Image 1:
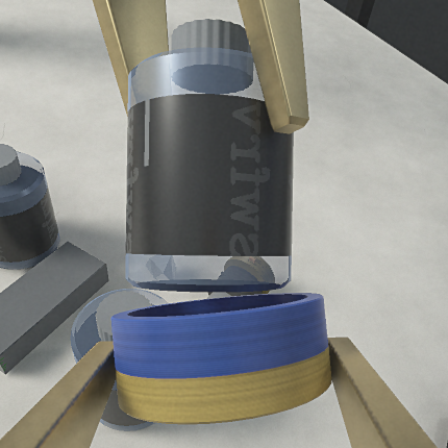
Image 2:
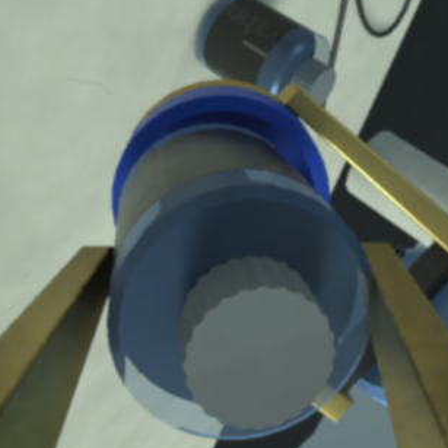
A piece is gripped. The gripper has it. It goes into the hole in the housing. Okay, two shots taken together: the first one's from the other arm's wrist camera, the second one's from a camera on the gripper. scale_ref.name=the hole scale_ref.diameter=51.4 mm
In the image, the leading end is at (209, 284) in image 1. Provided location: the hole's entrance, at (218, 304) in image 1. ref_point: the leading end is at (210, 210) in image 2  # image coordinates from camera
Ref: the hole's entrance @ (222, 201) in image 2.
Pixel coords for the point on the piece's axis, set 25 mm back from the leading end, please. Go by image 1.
(210, 199)

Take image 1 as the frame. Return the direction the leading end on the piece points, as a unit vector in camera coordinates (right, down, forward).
[-0.02, 1.00, 0.01]

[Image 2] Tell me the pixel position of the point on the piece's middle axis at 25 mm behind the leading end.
(222, 246)

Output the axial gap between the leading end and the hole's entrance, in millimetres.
5.7

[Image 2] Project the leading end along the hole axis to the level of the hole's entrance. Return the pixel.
(210, 203)

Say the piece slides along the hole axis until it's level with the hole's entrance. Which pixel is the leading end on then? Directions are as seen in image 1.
(211, 304)

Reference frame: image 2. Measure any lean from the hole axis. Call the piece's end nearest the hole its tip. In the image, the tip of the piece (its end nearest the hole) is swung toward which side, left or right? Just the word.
left

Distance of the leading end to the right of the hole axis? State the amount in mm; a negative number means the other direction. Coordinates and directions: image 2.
-3.2

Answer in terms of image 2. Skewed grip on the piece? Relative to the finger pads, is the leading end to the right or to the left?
left

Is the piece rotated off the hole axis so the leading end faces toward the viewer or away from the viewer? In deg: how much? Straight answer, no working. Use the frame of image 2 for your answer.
3° away

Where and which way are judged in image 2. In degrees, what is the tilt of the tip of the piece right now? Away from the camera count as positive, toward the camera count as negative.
+3°

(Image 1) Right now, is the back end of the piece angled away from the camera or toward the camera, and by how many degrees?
Toward the camera, 3 degrees

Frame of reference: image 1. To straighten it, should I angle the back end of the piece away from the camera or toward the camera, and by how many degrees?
Away from the camera, 3 degrees
